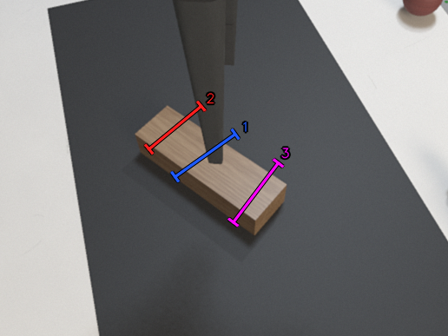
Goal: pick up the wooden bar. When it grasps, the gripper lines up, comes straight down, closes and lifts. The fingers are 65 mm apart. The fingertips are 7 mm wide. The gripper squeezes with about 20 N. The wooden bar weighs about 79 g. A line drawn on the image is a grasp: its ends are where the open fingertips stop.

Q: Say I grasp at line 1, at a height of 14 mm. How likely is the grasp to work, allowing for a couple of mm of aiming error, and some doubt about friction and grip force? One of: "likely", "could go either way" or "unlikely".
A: likely
